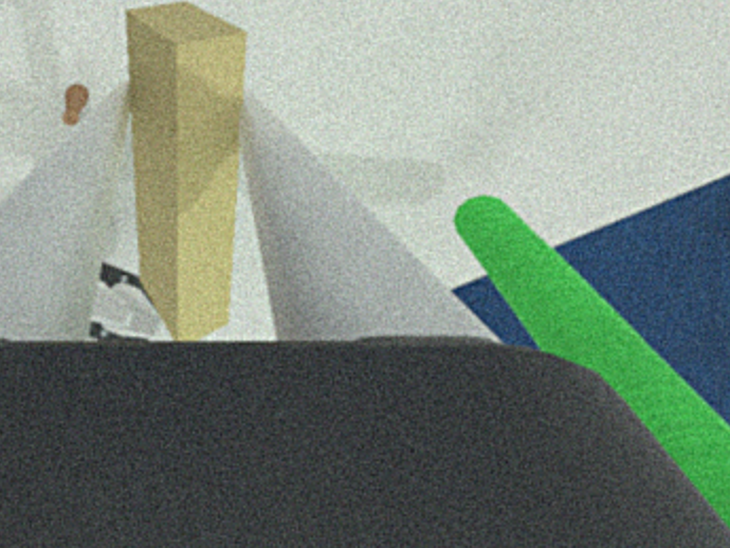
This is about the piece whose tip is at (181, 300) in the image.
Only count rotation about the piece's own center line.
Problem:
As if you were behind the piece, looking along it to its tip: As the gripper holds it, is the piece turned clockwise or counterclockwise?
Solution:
counterclockwise
